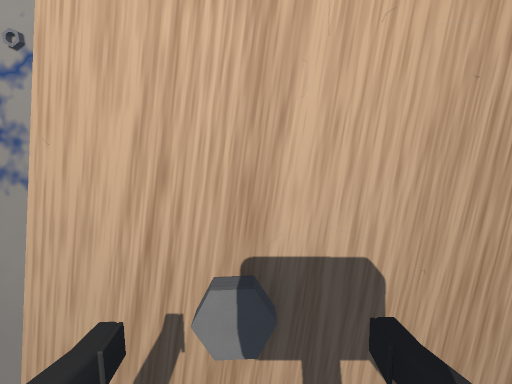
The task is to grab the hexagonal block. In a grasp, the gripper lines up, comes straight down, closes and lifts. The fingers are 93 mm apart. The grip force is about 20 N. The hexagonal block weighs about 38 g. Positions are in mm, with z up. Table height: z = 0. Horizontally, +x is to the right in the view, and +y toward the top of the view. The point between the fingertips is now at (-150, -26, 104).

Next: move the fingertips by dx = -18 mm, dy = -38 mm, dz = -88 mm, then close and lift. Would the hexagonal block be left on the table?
No.

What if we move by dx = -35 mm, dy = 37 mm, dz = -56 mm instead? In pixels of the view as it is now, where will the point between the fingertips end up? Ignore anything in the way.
(182, 210)

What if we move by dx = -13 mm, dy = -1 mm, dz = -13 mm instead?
(217, 319)

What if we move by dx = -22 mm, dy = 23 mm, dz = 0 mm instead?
(186, 279)
